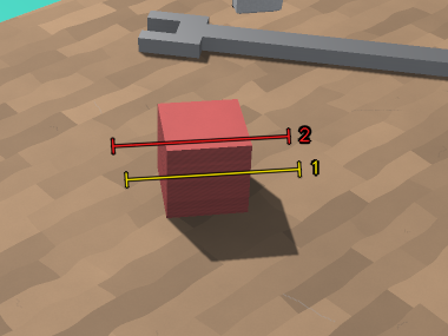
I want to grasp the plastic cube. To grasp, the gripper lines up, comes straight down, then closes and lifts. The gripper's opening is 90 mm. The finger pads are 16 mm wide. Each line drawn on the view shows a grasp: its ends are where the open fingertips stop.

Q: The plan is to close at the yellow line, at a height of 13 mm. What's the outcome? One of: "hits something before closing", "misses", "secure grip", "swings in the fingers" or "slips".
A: secure grip
